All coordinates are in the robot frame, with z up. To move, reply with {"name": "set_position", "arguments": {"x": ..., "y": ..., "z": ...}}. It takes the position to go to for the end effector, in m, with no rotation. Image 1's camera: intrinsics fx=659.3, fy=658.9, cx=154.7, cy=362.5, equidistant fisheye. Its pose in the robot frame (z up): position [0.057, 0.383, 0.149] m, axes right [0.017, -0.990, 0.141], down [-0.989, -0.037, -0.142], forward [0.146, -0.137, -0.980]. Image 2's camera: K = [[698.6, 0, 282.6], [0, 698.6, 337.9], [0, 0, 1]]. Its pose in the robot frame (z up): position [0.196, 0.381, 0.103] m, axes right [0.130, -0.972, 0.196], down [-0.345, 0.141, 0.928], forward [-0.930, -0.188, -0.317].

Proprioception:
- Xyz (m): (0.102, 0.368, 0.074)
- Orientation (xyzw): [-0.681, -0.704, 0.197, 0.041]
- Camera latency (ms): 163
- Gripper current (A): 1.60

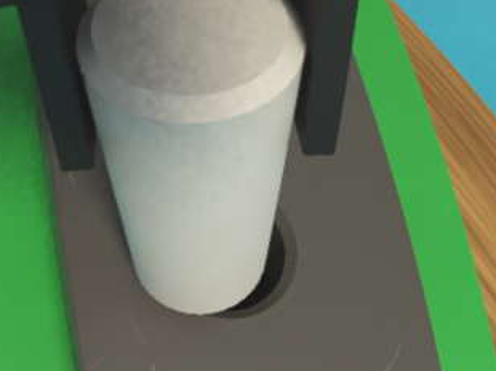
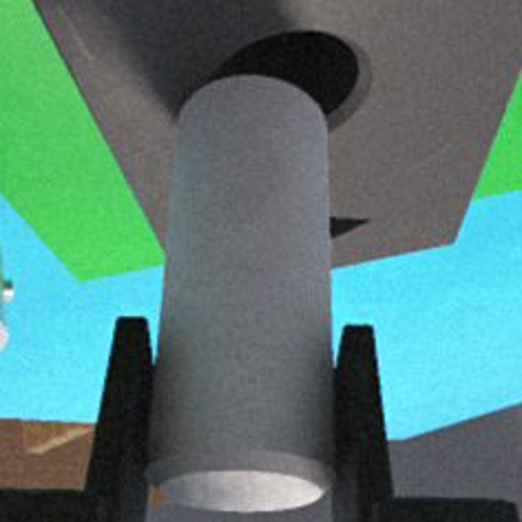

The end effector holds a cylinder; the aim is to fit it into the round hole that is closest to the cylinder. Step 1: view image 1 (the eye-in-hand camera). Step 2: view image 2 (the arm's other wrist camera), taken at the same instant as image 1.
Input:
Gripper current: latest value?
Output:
1.60 A
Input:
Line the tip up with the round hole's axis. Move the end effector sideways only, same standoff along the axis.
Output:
{"name": "set_position", "arguments": {"x": 0.105, "y": 0.362, "z": 0.074}}
